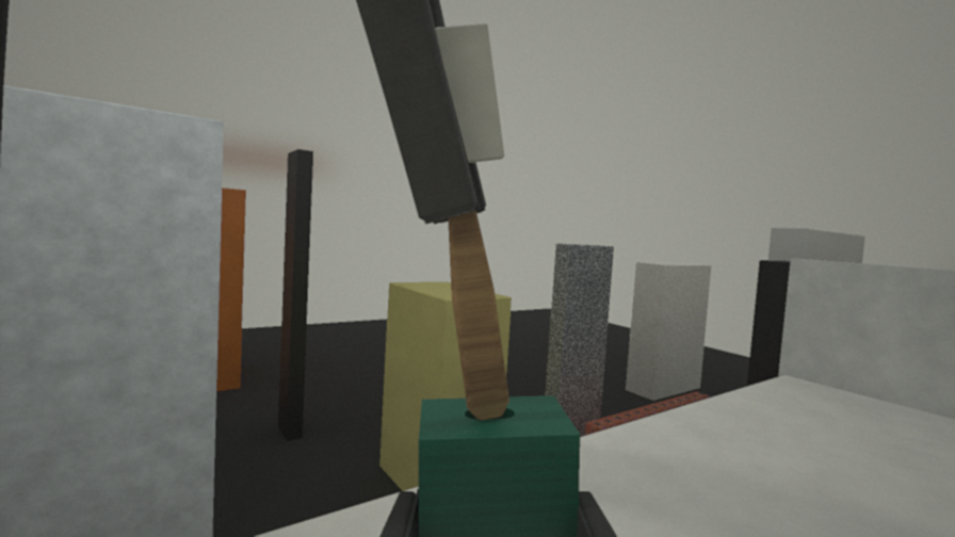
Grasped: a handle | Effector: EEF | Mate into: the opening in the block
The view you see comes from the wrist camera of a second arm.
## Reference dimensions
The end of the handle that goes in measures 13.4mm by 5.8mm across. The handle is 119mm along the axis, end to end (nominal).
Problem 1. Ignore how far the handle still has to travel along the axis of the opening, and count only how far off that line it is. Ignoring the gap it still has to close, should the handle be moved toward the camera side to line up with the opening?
No
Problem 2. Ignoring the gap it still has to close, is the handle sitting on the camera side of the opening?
Yes
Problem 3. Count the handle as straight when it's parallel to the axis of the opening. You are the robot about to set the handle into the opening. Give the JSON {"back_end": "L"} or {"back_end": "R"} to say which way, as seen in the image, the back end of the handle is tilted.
{"back_end": "L"}
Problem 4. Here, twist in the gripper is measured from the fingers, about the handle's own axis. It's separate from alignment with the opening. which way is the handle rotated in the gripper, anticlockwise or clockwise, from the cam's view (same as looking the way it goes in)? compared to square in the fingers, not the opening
anticlockwise
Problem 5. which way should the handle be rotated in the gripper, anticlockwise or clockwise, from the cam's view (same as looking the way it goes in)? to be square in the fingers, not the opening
clockwise
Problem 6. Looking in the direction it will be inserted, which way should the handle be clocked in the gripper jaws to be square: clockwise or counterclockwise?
Clockwise
